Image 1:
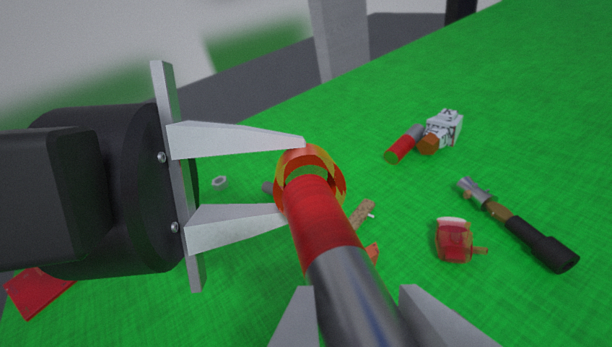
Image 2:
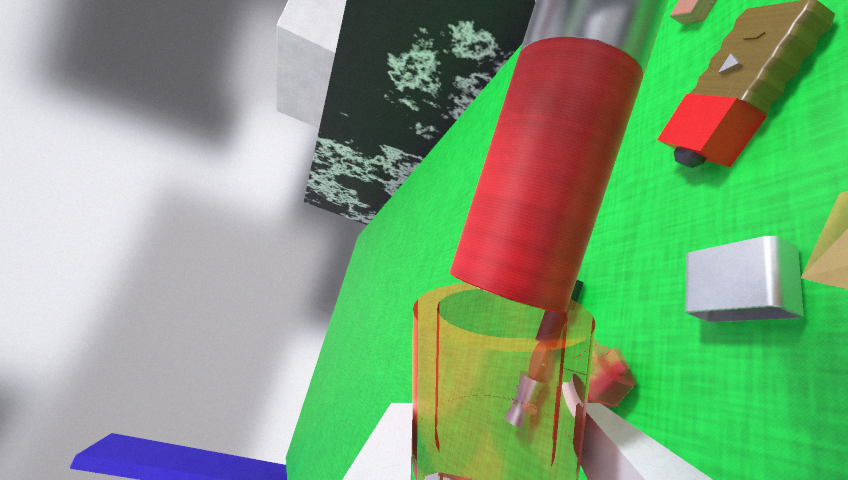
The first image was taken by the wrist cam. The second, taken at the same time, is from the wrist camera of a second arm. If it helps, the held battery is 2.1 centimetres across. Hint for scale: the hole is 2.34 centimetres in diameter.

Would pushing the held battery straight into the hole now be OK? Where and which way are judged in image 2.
No. Swing the held battery's tail end 14° to the left and 14° toward the viewer, pivoting on its tip. Shift the held battery 1.9 mm away from the viewer. Then guide it straight in.
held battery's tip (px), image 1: (305, 194)
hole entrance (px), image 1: (309, 190)
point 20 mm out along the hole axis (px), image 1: (314, 207)
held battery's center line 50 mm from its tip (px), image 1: (349, 297)
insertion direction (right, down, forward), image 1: [-0.06, -0.25, 0.97]
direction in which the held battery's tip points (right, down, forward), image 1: [-0.24, -0.51, 0.83]
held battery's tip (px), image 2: (505, 292)
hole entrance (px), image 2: (500, 309)
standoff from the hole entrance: 4.0 mm
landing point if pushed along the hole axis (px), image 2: (504, 313)
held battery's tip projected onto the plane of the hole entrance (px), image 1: (305, 191)

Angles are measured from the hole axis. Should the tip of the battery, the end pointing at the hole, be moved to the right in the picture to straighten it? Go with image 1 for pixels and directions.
Yes

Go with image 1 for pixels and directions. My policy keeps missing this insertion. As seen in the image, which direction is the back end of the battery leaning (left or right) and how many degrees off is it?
Right, 7 degrees
